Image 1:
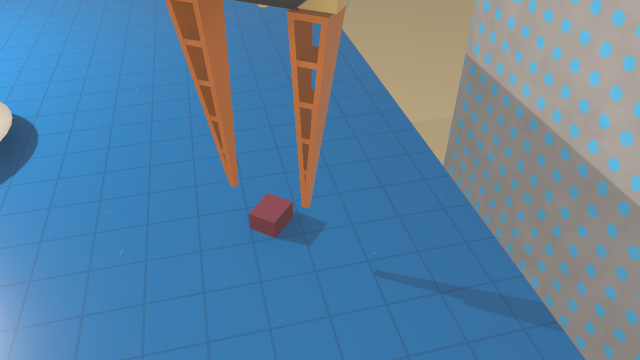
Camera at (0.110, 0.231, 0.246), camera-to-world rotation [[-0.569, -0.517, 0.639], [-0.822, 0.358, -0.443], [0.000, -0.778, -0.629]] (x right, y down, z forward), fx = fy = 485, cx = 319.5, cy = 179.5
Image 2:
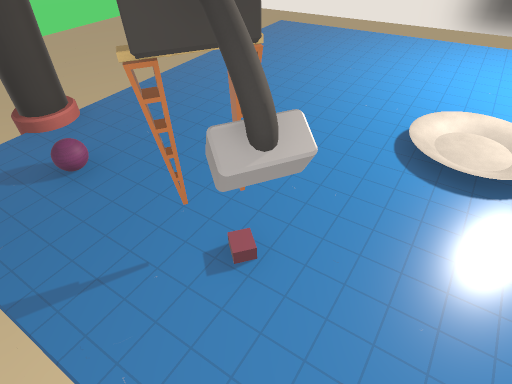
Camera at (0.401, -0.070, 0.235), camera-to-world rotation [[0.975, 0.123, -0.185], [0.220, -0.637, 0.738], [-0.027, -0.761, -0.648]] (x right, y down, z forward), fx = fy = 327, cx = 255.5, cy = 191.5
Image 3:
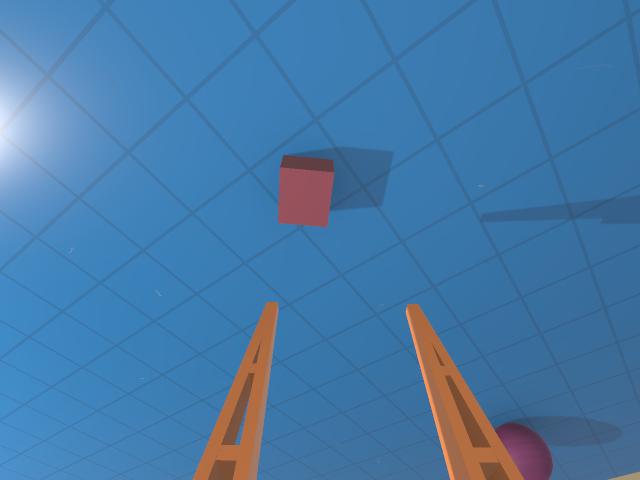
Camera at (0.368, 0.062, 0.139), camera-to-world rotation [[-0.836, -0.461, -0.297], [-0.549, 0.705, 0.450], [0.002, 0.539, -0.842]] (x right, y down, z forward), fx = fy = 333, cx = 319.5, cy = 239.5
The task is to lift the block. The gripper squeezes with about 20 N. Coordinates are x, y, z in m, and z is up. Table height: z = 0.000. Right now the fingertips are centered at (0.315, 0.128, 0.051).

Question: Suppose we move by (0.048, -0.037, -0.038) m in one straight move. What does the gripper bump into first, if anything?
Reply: Nothing

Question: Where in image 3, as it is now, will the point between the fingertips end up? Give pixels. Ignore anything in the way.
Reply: (286, 116)

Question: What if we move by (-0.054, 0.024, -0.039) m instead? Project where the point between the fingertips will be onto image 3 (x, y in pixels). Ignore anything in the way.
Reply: (393, 323)

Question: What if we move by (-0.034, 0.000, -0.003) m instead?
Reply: (412, 336)

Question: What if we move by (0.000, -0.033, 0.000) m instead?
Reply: (402, 243)

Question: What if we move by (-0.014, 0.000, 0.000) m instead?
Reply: (372, 322)
